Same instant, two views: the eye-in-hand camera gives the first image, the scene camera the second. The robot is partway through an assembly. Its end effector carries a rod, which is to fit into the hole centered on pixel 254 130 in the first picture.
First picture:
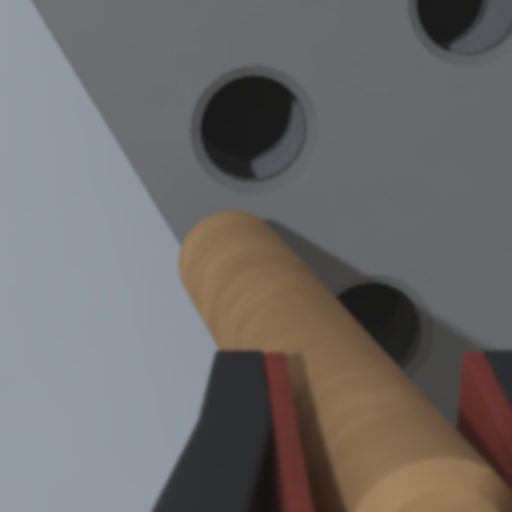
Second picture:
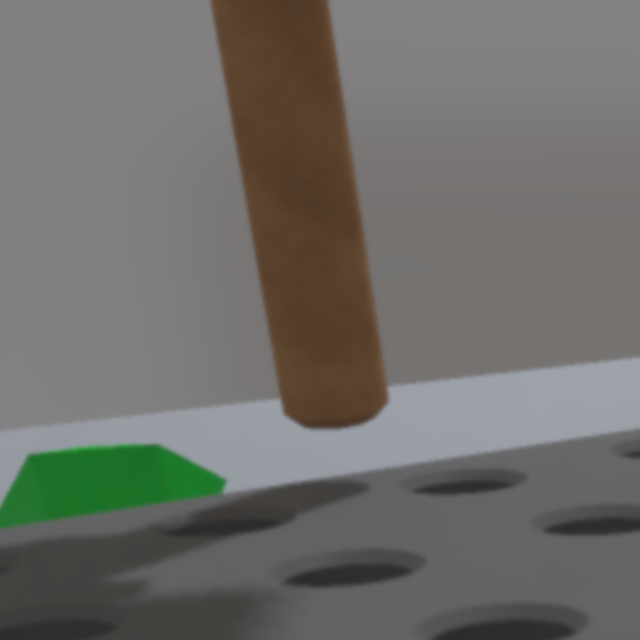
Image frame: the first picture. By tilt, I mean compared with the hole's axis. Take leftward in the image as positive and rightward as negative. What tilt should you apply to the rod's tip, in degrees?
-8°
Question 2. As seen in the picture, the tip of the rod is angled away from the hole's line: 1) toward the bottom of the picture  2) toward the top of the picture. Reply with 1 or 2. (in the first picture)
2
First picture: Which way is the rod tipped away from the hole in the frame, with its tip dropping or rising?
rising
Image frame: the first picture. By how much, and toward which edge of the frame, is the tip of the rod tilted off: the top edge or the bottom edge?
3° toward the top edge
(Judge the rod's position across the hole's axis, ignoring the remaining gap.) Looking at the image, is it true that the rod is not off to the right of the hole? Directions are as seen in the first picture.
Yes
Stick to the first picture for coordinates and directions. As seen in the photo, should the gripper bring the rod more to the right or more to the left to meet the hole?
It should bring it more to the right.
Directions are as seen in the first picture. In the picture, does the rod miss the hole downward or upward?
It misses downward in the picture.
